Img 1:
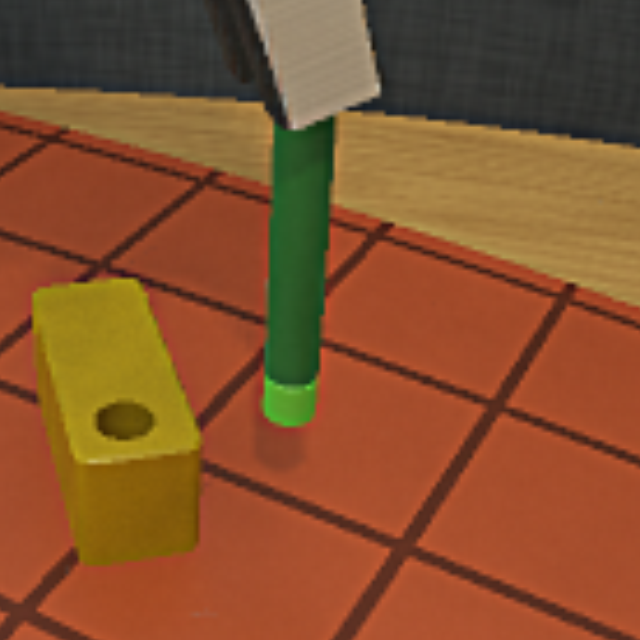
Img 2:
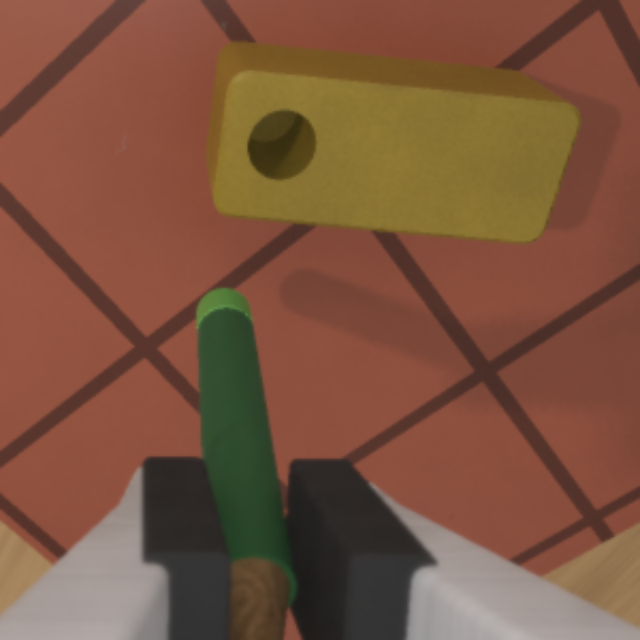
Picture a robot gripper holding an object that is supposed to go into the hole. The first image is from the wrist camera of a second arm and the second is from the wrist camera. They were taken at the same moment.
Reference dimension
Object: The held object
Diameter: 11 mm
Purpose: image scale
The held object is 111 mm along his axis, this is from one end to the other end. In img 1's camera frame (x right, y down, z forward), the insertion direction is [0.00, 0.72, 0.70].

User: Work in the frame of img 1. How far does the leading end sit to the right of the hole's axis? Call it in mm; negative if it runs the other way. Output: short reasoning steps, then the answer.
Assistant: Leading end at (289, 412), hole at (124, 420)
Gap along the axis ≈ 1.8 mm
Pushed straight in, it lands at (288, 418)
Its miss has a component of 163.9 px to the right
Scale that way ≈ 4.86 px/mm
Offset = 163.9 / 4.86 = 33.7 mm
=> 33.7

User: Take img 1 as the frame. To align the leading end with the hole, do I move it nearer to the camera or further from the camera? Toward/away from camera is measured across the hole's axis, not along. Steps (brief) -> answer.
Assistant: Img 1: leading end at (289, 412), hole at (124, 420)
Img 2: leading end at (223, 312), hole at (281, 145)
Let g be the gap along the axis, d the offset away from img 1's camera, and s the offset to the right in img 1
s ≈ 33.7 mm
In img 1 it looks 1.4 mm out along the axis: 0.78 g + 0.63 d - 0.05 s = 1.4
In img 2 it looks -23.5 mm across the axis (right is positive): 0.66 d - 0.75 s = -23.5
Solving: g = 1.8 mm, d = 2.7 mm
=> nearer

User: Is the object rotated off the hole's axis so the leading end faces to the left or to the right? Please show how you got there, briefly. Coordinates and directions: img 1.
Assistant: Leading end at (289, 412)
50 mm back along its center line: (300, 205)
If it were straight, that would be at (307, 199)
The difference has a component of 7.3 px to the left
At about 5.48 px/mm, that's 7.3 / 5.48 = 1.3 mm
Its tail end leans asin(1.3 / 50) = 1° that way, so its leading end points to the right
=> right

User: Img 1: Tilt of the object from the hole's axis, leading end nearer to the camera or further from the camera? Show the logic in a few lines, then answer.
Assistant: If it were straight, the object would be seen about 52° from end-on
It's seen about 49° from end-on
Its tail end leans 52 - 49 = 3° nearer to the camera, so its leading end points further from the camera
=> further

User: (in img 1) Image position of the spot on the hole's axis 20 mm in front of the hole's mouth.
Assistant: (123, 341)

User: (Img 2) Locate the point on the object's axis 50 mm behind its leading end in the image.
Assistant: (235, 434)

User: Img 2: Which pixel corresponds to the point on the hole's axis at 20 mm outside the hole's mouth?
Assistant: (296, 178)

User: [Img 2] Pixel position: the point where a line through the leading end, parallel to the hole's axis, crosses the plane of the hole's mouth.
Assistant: (222, 308)

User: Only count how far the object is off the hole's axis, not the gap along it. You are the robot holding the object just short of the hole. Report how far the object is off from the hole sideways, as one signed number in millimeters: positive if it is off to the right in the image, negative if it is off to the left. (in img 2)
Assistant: -18.8 mm

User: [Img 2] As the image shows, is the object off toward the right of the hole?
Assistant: No

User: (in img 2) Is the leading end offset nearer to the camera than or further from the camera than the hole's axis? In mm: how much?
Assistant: further, 28.1 mm

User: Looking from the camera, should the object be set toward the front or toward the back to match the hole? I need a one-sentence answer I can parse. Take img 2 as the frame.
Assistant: It should be set toward the front.

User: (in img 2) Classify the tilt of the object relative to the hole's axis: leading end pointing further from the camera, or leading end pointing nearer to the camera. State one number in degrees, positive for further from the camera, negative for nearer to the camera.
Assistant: 3
